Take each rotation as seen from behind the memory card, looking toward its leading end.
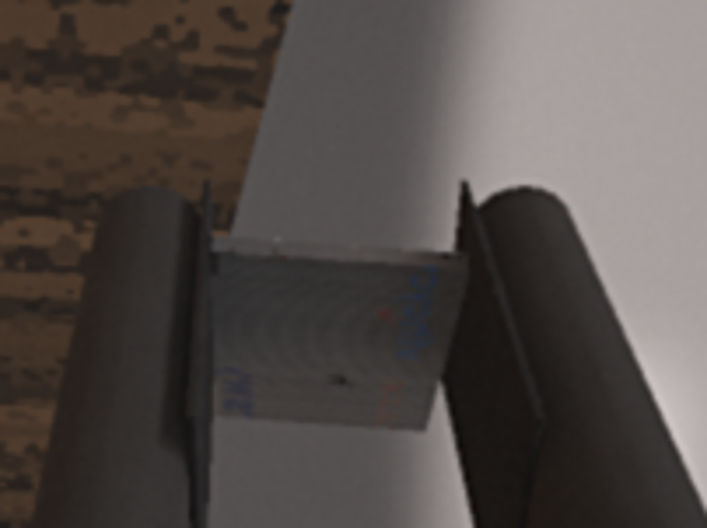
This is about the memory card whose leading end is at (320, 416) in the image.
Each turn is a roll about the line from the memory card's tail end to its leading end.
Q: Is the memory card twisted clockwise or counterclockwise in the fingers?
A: Clockwise

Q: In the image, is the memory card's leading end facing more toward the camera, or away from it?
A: Away
